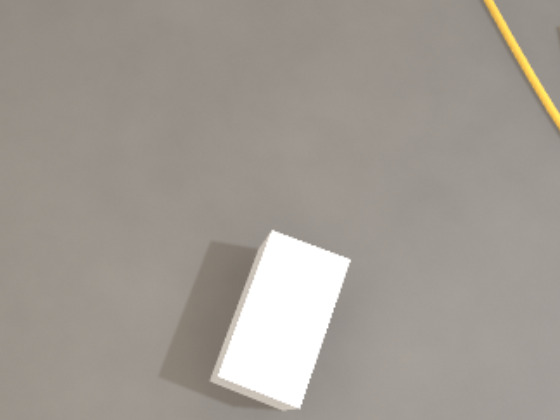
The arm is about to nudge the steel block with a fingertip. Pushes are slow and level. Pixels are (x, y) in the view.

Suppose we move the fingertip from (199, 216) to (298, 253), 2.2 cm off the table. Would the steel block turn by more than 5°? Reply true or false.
true

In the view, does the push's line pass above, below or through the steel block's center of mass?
Above it
